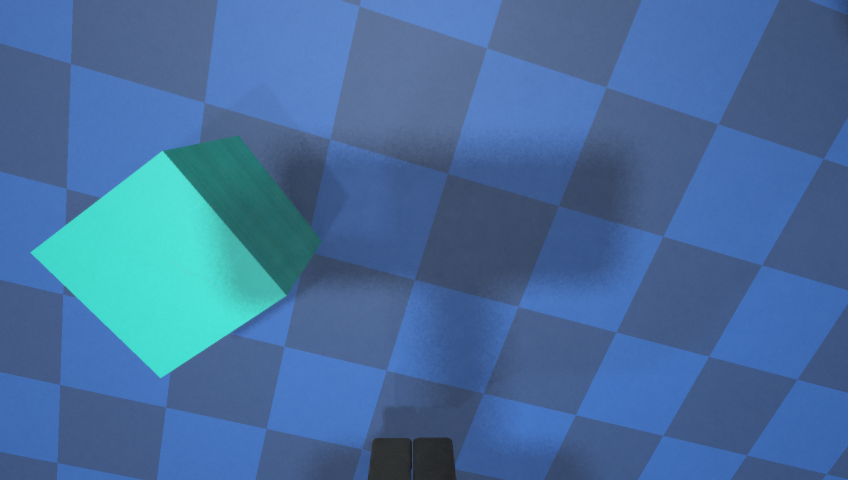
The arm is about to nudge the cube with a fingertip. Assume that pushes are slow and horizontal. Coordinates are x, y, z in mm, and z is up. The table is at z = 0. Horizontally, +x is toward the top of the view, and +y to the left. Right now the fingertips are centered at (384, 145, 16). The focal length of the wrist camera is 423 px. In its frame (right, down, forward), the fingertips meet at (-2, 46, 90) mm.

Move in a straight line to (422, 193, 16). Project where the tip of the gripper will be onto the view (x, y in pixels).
(149, 293)

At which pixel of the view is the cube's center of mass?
(203, 245)

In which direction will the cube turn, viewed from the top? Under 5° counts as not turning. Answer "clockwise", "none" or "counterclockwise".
clockwise
